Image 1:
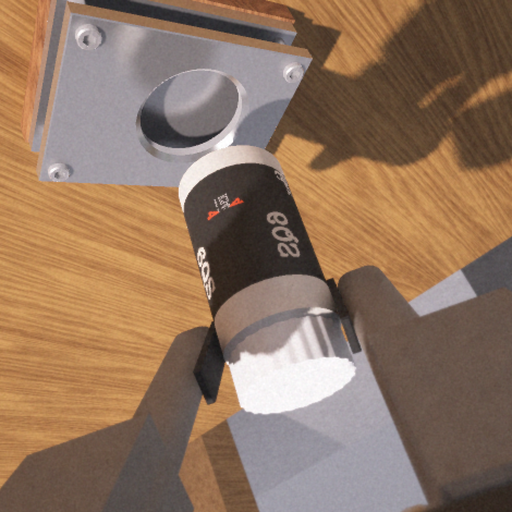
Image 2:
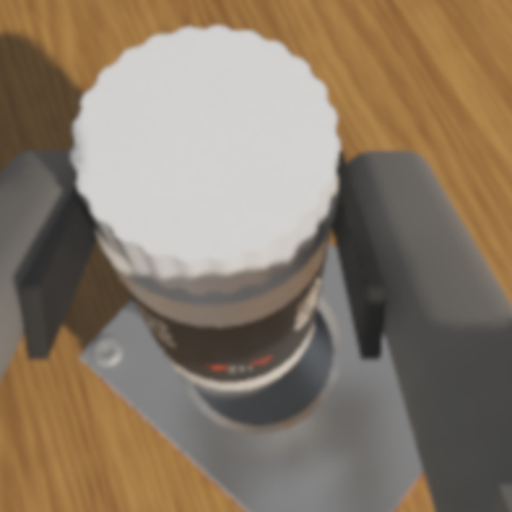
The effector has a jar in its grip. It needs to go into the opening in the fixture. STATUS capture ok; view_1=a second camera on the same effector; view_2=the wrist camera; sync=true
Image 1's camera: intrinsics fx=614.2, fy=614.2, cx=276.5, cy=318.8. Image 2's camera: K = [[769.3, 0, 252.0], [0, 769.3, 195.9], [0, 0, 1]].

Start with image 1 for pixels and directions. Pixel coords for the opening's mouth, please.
x=194, y=119
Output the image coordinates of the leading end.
x=229, y=180
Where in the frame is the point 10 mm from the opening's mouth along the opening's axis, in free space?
x=202, y=140
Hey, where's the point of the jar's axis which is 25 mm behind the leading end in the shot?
x=250, y=242
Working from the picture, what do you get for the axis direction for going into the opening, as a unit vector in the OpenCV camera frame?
[-0.36, -0.83, 0.44]
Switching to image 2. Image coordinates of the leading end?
x=233, y=309
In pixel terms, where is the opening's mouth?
x=258, y=348
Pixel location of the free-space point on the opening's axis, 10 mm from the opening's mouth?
x=254, y=336
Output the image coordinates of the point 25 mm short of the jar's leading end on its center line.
x=226, y=269
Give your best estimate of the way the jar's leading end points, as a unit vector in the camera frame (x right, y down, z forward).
[0.02, 0.42, 0.91]
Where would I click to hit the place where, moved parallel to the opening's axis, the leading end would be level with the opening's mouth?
x=248, y=348
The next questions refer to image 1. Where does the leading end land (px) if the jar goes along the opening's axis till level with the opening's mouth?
x=200, y=116
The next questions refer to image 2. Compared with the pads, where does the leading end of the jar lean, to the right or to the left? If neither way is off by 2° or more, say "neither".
neither
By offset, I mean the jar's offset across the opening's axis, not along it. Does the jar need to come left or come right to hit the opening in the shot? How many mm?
Right, 2 mm
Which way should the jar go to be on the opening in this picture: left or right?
right
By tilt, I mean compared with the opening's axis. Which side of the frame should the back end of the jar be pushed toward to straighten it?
Left
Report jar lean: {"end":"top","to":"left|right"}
{"end":"top","to":"right"}
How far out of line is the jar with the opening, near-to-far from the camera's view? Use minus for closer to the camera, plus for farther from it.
+1 mm
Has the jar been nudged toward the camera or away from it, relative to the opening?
Away from it
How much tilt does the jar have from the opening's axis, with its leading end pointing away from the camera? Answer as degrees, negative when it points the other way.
3
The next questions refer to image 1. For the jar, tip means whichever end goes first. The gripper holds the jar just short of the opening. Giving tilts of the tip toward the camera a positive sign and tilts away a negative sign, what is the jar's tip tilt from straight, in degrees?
-2°
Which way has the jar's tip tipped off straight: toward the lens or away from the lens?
Away from the lens, by 2°.
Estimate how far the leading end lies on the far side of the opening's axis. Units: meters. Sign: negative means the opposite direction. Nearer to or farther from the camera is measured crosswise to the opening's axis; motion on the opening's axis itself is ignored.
0.000
